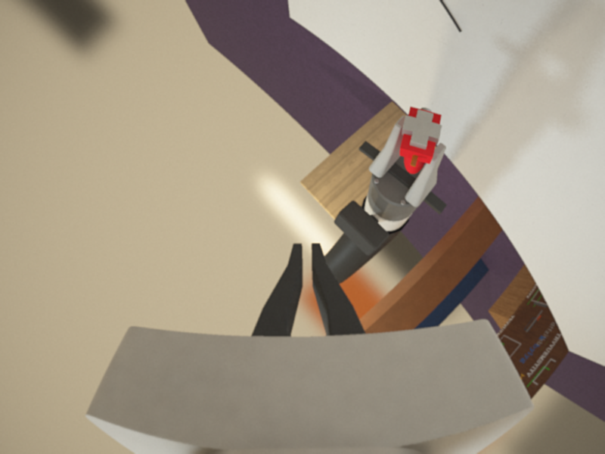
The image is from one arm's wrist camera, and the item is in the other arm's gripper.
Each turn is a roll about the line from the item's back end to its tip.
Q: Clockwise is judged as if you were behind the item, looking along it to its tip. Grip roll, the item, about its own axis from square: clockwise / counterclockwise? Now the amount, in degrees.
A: 23 degrees clockwise
